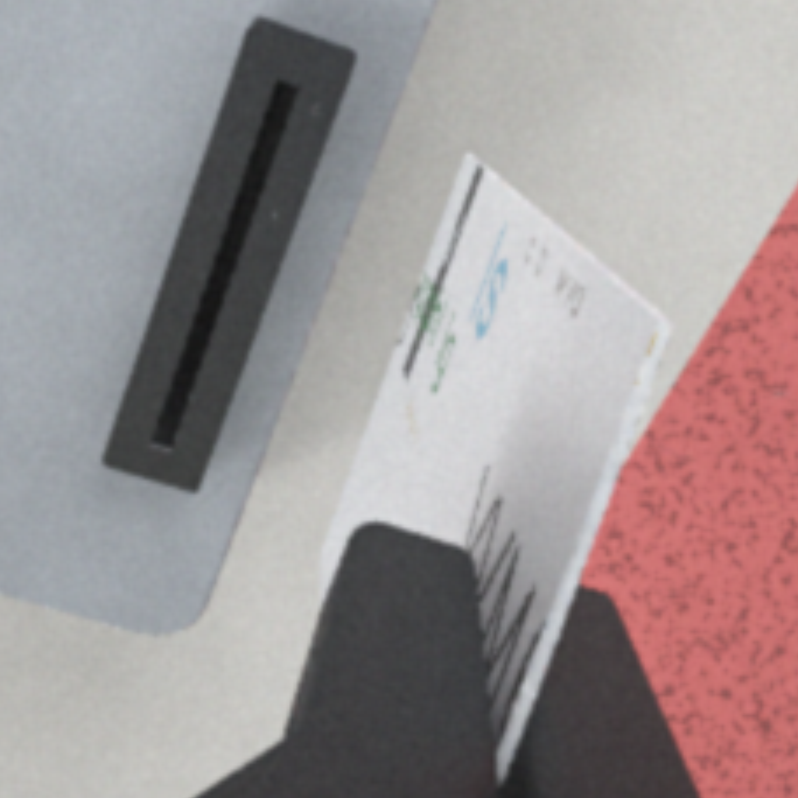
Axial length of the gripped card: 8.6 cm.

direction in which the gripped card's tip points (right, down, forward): [-0.15, -0.10, 0.98]

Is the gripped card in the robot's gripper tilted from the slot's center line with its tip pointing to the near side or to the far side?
far side

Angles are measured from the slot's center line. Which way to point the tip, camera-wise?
Toward the camera.
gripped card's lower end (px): [396, 355]
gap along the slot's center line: 12.5 mm
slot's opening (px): [221, 274]

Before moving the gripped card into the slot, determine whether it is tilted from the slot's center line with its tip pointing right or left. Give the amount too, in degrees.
left, 3 degrees
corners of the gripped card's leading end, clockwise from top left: [462, 163], [469, 165], [331, 544], [324, 542]

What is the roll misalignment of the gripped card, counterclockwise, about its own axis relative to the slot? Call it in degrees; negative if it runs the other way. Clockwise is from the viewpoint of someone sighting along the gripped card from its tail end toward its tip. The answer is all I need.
0
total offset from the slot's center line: 24.3 mm
